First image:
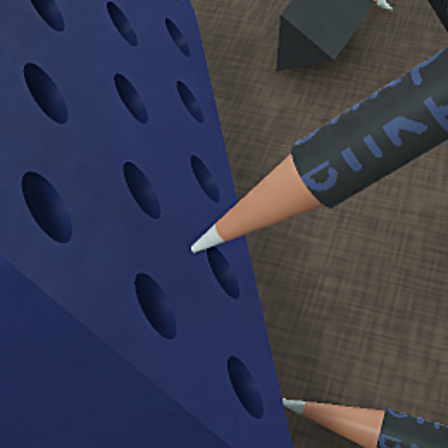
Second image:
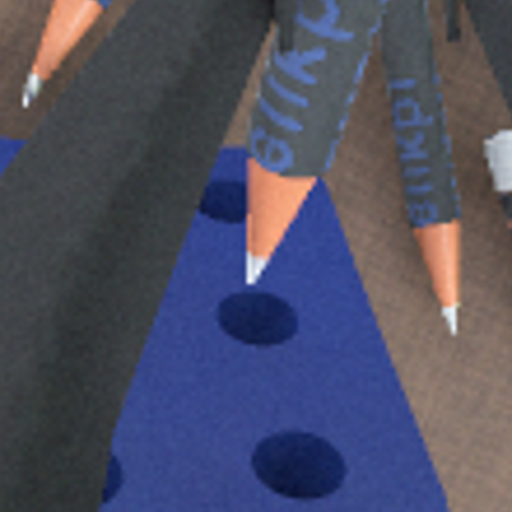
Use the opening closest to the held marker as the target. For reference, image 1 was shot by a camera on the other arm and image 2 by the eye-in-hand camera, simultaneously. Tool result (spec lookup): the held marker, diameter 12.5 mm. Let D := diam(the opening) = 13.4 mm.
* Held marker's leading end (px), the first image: (193, 249)
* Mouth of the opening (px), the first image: (156, 305)
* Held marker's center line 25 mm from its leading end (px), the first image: (306, 180)
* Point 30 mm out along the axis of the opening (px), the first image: (297, 229)
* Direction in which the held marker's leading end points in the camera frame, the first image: [-0.75, 0.51, 0.41]
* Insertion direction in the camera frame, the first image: [-0.82, 0.49, 0.29]
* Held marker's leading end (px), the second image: (250, 280)
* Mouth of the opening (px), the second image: (257, 317)
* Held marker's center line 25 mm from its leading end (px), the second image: (286, 157)
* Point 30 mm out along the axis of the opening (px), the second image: (279, 163)
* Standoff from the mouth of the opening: 12 mm
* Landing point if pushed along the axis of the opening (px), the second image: (243, 338)
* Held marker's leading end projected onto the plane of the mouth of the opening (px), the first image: (139, 279)
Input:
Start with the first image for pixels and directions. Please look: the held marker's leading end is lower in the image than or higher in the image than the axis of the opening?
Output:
Higher
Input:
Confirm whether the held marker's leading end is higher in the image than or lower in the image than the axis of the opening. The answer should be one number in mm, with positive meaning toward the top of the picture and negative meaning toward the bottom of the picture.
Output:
+6
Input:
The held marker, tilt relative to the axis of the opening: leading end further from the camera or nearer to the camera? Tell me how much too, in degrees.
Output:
8 degrees further
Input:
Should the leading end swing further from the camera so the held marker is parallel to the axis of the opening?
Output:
No
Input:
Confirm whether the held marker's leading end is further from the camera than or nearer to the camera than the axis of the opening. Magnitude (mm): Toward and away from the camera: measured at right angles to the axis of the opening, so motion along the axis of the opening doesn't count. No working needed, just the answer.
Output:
1 mm nearer
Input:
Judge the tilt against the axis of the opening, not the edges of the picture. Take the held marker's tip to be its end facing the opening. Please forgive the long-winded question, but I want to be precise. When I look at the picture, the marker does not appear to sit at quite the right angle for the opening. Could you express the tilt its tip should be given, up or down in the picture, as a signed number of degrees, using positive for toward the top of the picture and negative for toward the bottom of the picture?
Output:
+2°
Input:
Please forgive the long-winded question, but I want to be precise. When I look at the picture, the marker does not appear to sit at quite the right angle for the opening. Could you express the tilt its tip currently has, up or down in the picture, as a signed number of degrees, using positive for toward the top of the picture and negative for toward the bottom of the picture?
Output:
-2°
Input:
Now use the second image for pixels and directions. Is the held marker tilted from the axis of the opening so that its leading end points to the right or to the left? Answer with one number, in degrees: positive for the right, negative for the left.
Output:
-6
